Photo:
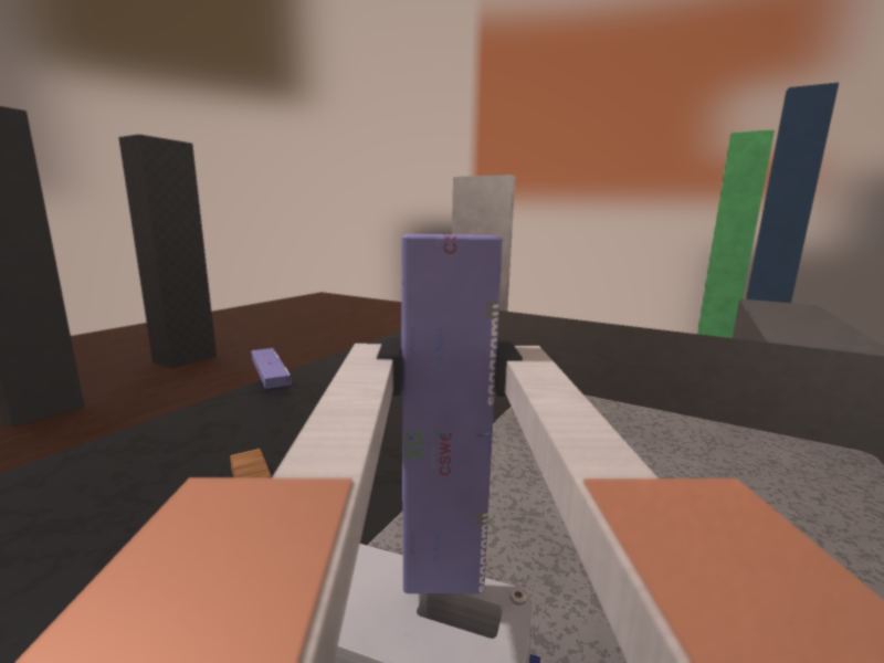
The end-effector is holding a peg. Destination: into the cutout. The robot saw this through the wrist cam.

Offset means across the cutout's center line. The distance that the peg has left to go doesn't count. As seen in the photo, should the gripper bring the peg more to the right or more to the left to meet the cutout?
It should bring it more to the right.
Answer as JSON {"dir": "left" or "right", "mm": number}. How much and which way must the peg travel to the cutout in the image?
{"dir": "right", "mm": 6}
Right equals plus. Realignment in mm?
6 mm
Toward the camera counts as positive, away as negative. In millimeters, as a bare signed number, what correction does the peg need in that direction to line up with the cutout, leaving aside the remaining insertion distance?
4
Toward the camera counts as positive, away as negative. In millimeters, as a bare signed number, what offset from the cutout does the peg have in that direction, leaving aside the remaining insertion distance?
-4
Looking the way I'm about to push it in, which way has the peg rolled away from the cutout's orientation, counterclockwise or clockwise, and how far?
Counterclockwise, 20°.
